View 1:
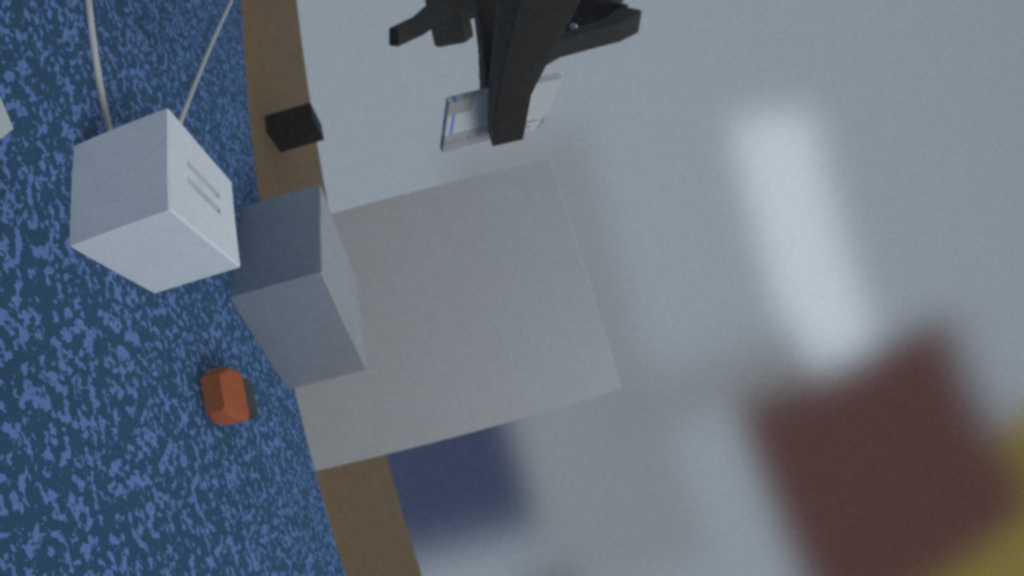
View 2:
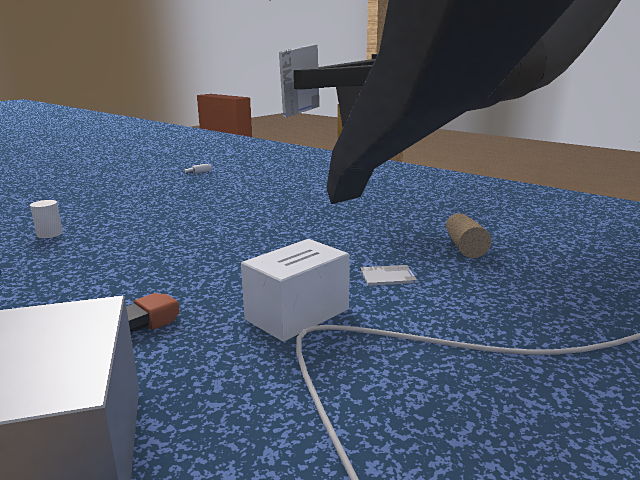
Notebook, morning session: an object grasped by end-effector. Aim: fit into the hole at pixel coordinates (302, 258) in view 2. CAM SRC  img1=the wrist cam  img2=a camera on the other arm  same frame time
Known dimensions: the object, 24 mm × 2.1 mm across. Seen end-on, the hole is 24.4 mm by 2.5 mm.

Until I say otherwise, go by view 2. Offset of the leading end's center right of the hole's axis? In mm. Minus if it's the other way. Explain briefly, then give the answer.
Leading end at (301, 111), hole at (302, 258)
Gap along the axis ≈ 74.9 mm
Pushed straight in, it lands at (304, 245)
Its miss has a component of 2.3 px right
Scale that way ≈ 1.8 px/mm
Offset = 2.3 / 1.8 = 1.3 mm
Answer: 1.3
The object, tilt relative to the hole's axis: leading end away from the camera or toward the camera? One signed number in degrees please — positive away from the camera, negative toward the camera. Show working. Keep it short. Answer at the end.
If it were straight, the object would be seen about 83° from end-on
It's seen about 73° from end-on
Its back end leans 83 - 73 = 10° toward the camera, so its leading end points away from the camera
Answer: 10
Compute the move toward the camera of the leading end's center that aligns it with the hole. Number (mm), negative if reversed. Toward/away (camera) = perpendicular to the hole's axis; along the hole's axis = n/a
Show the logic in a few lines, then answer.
View 2: leading end at (301, 111), hole at (302, 258)
View 1: leading end at (443, 126), hole at (203, 180)
Let g be the gap along the axis, d the offset away from view 2's camera, and s the offset to the right in view 2
s ≈ 1.3 mm
In view 2 it looks 76.7 mm out along the axis: 0.92 g + 0.39 d = 76.7
In view 1 it looks 63.7 mm out along the axis: 0.94 g - 0.33 d - 0.09 s = 63.7
Solving: g = 74.9 mm, d = 20.0 mm
Answer: 20.0
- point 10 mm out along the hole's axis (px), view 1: (232, 170)
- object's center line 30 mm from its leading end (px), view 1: (544, 102)
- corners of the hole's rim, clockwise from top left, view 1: (186, 158), (218, 193), (219, 199), (186, 166)
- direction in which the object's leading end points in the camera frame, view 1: [-0.91, 0.31, -0.27]
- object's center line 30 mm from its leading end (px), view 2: (298, 52)
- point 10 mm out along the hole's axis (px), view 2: (302, 241)
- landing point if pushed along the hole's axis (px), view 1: (185, 200)
